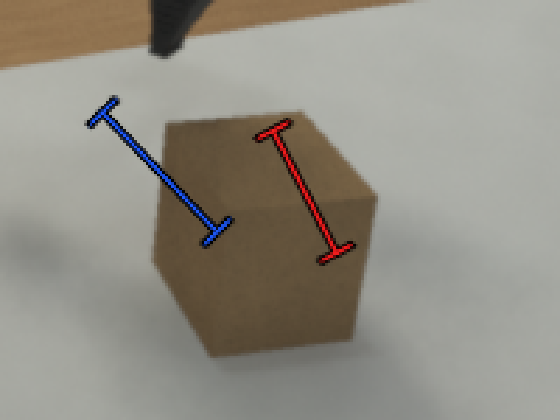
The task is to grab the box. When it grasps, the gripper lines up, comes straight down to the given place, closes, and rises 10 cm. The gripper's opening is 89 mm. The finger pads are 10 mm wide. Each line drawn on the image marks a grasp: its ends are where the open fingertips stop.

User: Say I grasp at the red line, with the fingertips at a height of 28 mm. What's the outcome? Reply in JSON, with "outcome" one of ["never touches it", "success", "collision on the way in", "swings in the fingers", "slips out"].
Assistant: {"outcome": "collision on the way in"}
